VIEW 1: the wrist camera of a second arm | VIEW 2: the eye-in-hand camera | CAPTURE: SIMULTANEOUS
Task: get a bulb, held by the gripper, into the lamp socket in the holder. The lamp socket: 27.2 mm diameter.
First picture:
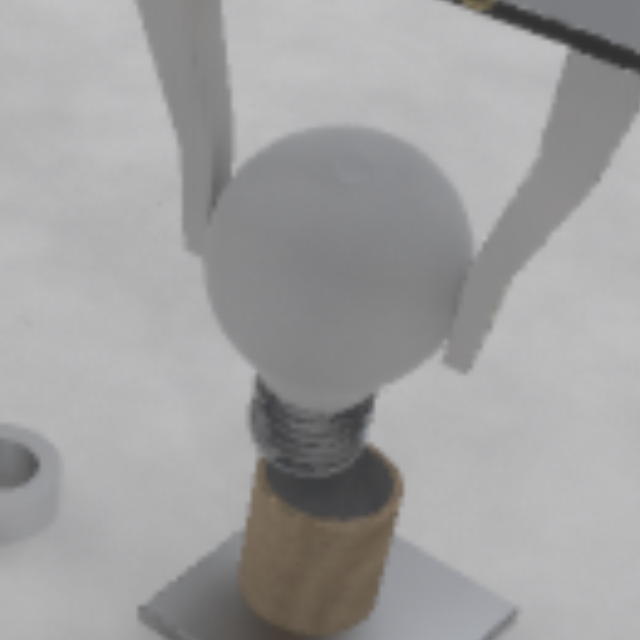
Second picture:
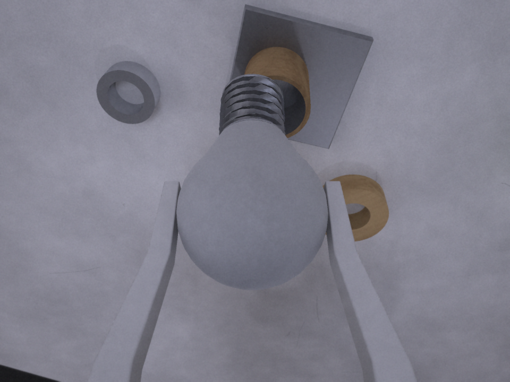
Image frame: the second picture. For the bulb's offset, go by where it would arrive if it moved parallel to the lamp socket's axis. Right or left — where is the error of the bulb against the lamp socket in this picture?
Left
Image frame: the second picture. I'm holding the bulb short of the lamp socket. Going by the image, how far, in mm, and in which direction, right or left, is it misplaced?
9.7 mm, left
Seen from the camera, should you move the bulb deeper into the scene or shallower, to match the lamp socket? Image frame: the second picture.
Deeper
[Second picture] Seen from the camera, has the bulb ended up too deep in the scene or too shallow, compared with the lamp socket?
Too shallow
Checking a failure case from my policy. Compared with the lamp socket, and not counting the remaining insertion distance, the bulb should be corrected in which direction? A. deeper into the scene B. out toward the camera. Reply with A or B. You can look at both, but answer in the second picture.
A
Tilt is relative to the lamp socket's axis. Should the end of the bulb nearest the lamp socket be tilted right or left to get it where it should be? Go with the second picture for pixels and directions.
right
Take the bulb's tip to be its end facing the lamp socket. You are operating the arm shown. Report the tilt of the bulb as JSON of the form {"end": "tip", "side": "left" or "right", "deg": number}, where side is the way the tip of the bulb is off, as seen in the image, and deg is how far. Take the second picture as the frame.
{"end": "tip", "side": "left", "deg": 6}
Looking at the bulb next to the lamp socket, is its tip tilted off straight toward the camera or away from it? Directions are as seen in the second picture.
Its tip is tilted off toward the camera.
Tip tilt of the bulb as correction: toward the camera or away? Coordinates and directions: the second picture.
As correction, the tip should be tilted 16° away from the camera.
